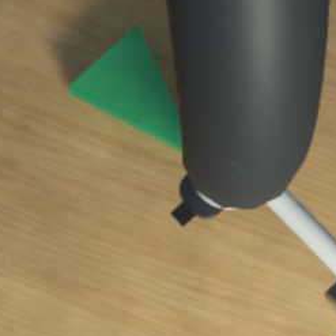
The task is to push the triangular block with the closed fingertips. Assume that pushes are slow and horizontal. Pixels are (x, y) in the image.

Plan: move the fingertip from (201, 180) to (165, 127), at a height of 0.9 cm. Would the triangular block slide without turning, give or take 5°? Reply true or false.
false
